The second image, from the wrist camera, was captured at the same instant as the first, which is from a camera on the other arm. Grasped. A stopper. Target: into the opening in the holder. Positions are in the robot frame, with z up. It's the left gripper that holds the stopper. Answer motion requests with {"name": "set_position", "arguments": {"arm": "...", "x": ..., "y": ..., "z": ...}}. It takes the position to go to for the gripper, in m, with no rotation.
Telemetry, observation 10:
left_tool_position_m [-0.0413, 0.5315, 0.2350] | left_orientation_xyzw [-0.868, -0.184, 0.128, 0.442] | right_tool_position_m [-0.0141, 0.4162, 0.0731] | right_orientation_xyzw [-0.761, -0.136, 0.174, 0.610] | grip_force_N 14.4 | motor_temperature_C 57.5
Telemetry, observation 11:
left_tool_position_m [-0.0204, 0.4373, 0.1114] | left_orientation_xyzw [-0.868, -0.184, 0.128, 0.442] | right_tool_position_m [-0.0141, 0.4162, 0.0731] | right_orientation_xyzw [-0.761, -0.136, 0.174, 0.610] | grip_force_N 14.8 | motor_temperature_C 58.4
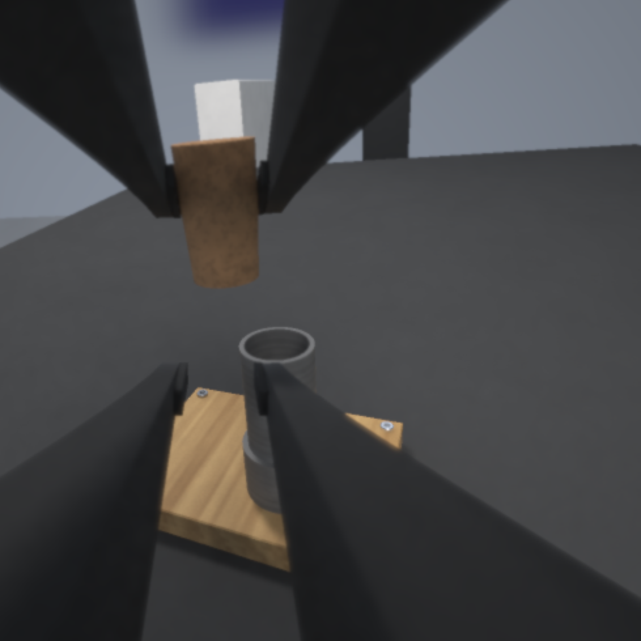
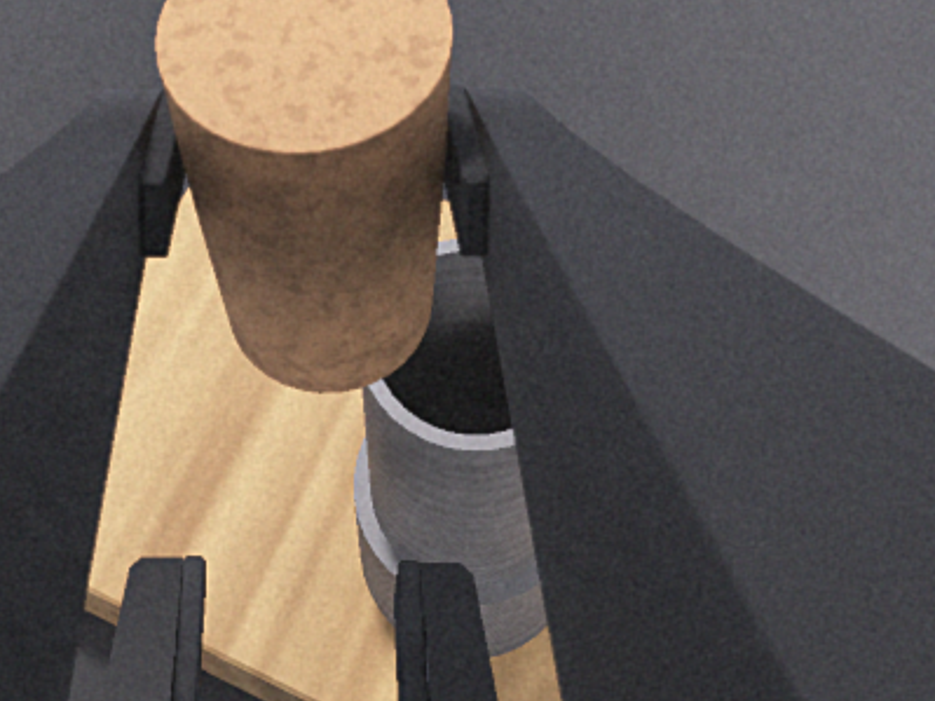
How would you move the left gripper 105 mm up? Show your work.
Now at [-0.0204, 0.4373, 0.1114]
Move by [0.0000, 0.0000, 0.1050]
x: -0.0204 + 0.0000 = -0.0204
y: 0.4373 + 0.0000 = 0.4373
z: 0.1114 + 0.1050 = 0.2164
=> {"name": "set_position", "arguments": {"arm": "left", "x": -0.0204, "y": 0.4373, "z": 0.2164}}
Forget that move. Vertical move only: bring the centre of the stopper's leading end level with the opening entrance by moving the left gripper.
{"name": "set_position", "arguments": {"arm": "left", "x": -0.0204, "y": 0.4373, "z": 0.0844}}
